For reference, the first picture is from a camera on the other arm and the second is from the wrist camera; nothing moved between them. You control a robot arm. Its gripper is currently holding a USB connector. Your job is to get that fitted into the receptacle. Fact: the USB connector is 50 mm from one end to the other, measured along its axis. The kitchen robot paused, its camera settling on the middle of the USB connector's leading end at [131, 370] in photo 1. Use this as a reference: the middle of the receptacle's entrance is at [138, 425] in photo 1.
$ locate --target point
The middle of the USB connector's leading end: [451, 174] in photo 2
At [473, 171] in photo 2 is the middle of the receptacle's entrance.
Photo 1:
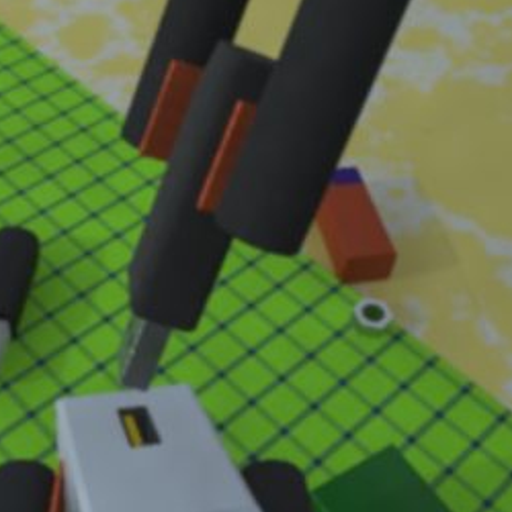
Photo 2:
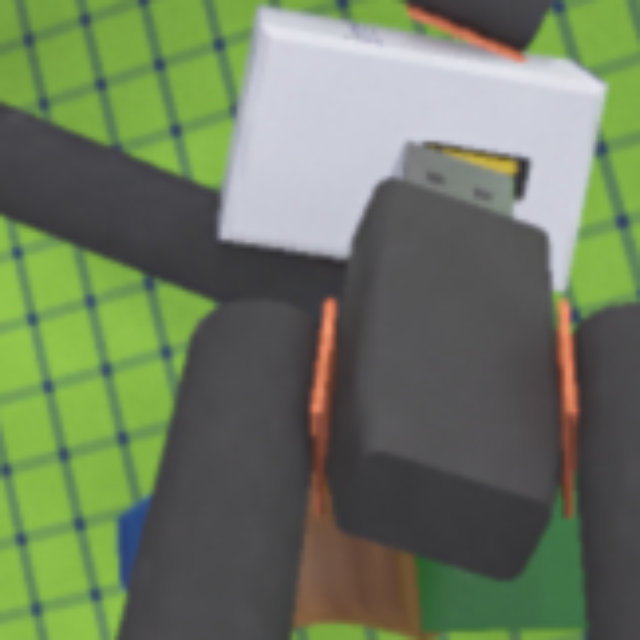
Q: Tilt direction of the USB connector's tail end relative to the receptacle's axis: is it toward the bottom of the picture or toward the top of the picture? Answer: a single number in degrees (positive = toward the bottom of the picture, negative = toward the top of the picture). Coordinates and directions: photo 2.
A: 19
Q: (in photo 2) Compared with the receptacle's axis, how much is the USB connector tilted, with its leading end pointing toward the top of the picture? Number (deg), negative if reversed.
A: 19
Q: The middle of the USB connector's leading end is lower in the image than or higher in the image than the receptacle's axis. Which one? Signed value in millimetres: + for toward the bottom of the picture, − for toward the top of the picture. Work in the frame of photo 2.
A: -2.6
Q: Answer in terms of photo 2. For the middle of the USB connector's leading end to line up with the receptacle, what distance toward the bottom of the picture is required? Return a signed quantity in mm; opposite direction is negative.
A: 2.6
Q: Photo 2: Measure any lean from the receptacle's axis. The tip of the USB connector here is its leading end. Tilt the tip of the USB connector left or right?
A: Left
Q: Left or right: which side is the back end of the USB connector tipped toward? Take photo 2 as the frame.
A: Left
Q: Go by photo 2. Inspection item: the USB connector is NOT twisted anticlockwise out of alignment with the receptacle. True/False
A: True
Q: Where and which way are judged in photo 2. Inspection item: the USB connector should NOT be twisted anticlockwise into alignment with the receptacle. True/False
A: False
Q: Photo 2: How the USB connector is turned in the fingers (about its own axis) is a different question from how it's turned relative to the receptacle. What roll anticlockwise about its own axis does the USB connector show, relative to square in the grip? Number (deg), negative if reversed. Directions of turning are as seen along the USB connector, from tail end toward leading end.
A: -22
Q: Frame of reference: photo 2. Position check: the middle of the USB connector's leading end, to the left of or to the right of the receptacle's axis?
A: Left
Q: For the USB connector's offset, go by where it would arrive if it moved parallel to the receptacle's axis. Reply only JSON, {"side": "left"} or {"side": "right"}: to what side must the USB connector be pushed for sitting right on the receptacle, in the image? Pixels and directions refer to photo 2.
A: {"side": "right"}
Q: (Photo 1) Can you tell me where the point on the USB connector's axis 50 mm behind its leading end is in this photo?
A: [255, 56]
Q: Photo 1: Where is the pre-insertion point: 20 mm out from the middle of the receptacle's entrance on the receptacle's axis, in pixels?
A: [135, 311]
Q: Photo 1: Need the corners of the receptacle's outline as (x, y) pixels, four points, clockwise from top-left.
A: [115, 408], [146, 405], [163, 443], [130, 448]
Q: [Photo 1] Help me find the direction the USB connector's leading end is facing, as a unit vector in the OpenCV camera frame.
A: [-0.34, 0.89, 0.30]
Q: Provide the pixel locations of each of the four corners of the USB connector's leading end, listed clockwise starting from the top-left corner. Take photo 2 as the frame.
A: [405, 138], [513, 175], [497, 209], [390, 172]
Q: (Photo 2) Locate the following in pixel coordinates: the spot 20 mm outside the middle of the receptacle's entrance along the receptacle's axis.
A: [503, 214]
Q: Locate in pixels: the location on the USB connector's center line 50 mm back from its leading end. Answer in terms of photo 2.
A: [443, 517]
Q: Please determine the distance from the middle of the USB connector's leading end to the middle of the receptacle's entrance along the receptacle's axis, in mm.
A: 12.3 mm
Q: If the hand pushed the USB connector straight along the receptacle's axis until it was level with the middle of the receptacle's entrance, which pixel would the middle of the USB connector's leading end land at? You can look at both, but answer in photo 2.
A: [436, 149]
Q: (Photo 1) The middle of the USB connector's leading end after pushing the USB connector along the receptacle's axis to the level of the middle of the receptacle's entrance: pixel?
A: [133, 441]
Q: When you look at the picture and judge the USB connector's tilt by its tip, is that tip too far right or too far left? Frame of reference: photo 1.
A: The tip is too far left.
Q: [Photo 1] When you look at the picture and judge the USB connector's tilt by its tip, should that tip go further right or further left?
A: The tip should go further right.
